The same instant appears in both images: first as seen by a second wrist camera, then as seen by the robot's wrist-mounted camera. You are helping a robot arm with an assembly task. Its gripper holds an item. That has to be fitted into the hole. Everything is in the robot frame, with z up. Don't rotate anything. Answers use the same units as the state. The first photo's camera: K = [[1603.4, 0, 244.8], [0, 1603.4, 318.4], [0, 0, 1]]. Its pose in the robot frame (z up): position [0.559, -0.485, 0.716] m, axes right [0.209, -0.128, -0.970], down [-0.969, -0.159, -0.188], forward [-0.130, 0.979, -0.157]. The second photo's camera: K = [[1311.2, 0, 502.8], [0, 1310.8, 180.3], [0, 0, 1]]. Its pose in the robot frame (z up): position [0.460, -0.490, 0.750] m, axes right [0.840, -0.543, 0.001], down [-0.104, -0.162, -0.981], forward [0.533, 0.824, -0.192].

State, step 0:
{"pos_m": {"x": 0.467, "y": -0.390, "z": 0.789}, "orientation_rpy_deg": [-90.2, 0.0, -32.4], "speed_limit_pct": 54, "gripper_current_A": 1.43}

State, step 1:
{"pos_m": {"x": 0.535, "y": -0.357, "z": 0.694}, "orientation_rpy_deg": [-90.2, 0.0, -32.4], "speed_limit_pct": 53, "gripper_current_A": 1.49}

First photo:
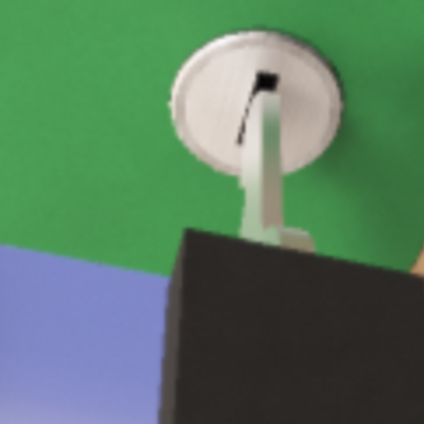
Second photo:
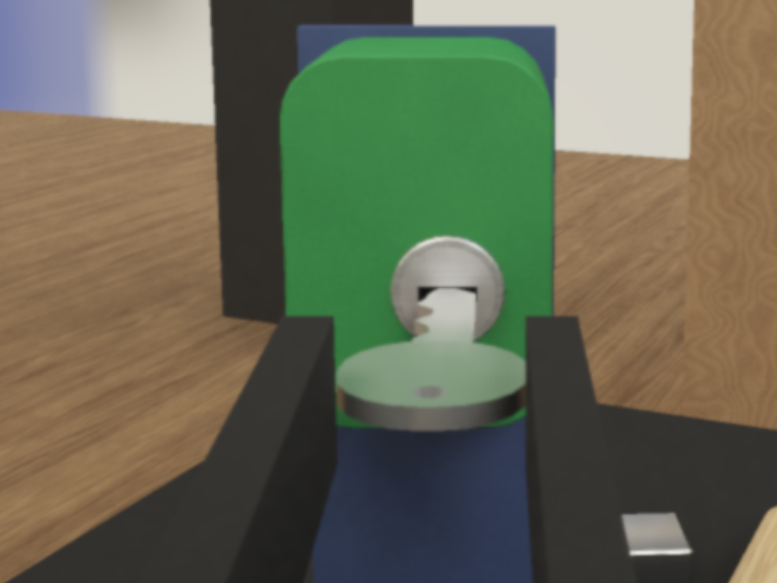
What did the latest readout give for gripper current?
1.49 A
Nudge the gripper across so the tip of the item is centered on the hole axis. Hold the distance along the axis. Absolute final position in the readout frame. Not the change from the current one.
{"x": 0.535, "y": -0.357, "z": 0.694}
